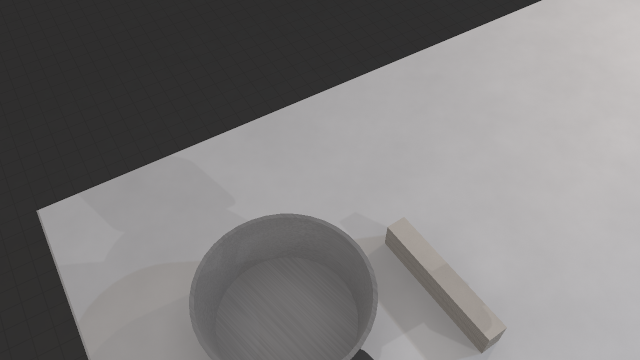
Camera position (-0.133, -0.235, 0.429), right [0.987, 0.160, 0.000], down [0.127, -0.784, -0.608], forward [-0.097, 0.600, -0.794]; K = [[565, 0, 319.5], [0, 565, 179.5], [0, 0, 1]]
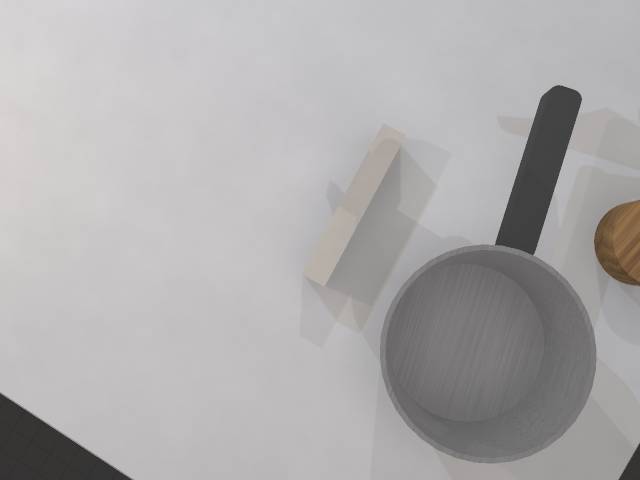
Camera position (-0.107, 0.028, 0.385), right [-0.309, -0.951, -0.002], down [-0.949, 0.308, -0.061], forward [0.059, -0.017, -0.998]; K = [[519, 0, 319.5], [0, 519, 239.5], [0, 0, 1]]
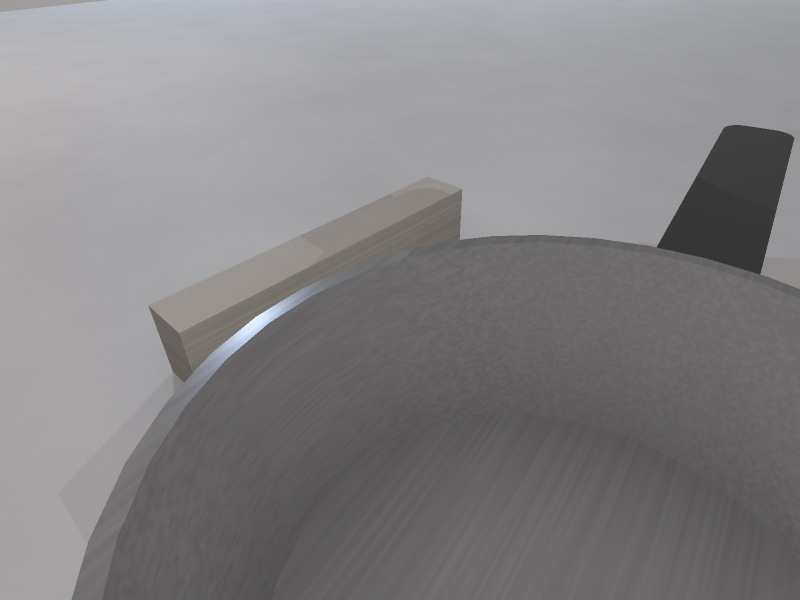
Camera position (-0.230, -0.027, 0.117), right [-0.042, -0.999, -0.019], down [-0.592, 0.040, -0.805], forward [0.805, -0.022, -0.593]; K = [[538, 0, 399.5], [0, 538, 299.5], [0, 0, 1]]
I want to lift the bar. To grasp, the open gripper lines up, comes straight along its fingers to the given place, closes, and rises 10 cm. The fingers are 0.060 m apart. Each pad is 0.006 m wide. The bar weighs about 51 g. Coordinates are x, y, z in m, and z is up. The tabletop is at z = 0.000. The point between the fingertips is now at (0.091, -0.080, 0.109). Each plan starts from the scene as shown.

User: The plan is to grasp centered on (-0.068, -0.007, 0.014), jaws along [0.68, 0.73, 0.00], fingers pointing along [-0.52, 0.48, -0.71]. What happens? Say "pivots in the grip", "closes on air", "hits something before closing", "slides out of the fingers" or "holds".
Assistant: holds

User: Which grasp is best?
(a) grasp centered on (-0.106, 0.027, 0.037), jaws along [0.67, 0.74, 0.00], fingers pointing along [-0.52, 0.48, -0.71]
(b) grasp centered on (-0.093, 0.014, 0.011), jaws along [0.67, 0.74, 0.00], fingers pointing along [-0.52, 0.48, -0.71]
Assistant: (b)

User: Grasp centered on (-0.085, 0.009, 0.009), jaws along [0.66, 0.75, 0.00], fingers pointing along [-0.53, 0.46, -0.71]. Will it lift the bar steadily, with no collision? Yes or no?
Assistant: Yes

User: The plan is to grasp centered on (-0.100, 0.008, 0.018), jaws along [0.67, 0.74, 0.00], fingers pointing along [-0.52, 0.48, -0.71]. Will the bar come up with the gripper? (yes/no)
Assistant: yes

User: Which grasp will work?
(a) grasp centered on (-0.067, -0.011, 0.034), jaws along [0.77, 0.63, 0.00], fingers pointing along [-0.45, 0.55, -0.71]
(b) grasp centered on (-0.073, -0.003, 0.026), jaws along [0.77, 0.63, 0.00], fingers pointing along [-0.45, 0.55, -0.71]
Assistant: (b)

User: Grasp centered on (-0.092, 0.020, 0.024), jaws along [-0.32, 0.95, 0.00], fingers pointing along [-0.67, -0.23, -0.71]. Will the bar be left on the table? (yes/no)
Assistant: yes

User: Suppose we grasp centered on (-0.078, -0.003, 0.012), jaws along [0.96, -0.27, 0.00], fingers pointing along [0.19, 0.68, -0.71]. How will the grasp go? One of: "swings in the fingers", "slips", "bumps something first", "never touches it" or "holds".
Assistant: bumps something first
